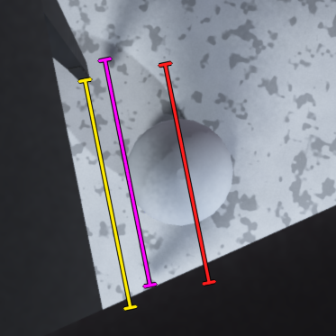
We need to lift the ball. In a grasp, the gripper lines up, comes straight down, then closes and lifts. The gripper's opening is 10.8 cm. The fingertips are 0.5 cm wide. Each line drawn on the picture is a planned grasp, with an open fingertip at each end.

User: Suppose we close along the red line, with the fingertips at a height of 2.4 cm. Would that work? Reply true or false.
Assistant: true
